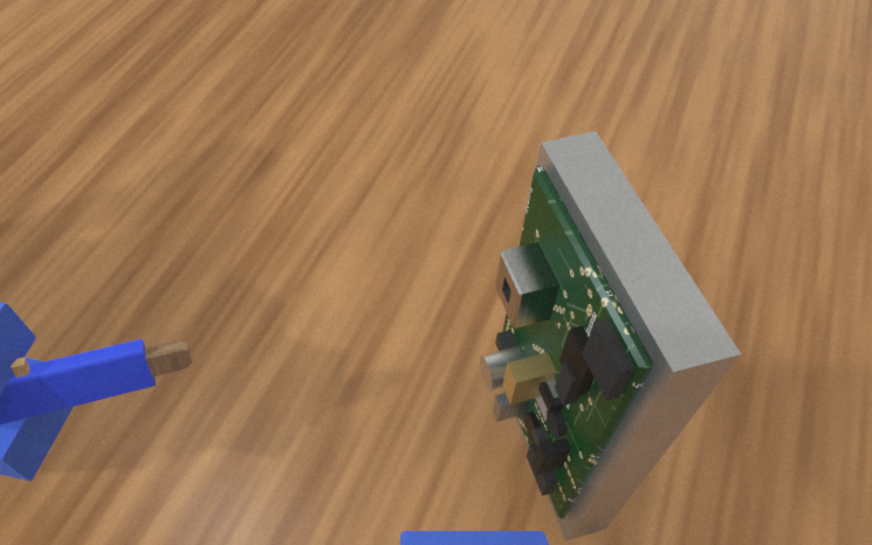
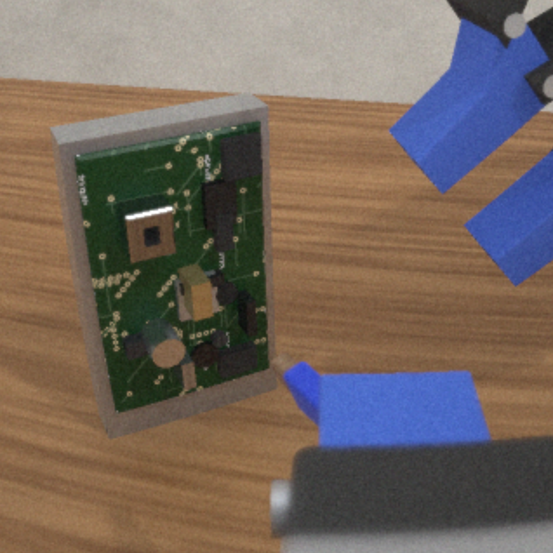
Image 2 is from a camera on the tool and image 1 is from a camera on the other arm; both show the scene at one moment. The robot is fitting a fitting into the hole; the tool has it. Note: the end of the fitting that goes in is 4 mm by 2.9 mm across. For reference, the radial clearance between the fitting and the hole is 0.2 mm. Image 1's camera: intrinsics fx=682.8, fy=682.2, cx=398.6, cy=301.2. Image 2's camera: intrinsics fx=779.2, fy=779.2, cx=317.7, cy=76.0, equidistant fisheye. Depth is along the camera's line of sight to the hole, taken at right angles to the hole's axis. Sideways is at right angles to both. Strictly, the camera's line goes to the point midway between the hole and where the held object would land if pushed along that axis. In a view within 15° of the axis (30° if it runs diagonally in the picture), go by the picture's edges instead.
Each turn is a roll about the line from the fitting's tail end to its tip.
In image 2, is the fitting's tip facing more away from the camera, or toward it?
Away
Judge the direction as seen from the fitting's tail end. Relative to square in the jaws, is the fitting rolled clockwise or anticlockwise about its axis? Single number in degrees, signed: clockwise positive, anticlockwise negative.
-18
